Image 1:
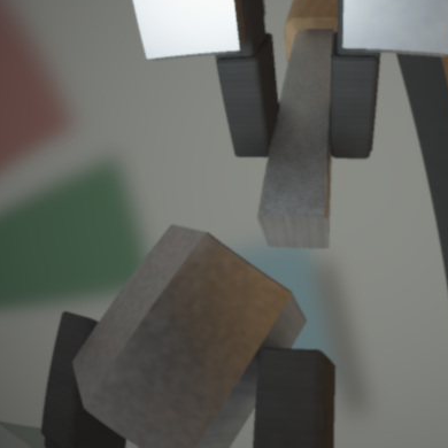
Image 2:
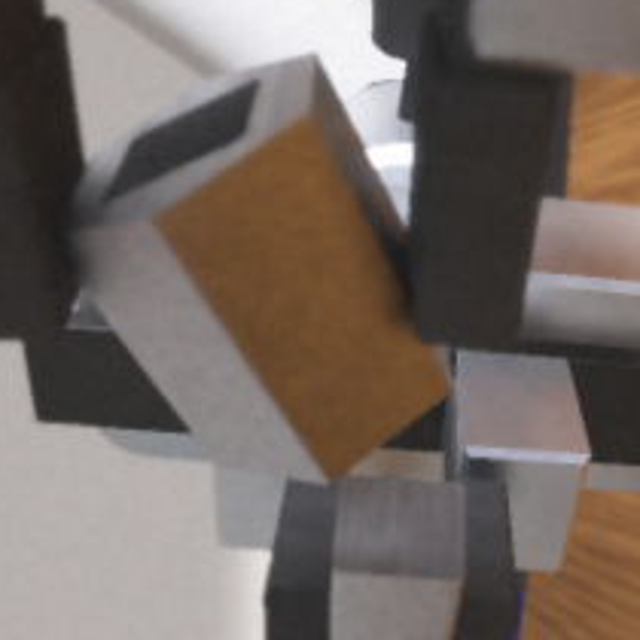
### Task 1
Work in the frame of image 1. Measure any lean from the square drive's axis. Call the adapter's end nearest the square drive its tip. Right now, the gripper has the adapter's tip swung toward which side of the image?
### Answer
Right
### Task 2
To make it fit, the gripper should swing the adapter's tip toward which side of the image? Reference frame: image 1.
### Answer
Left
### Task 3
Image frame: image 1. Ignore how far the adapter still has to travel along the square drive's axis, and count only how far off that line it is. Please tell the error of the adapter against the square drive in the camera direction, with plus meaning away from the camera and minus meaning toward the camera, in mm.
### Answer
-5 mm
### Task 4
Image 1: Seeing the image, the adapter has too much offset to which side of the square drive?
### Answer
The left
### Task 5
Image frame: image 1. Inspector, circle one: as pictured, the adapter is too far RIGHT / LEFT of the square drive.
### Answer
Left
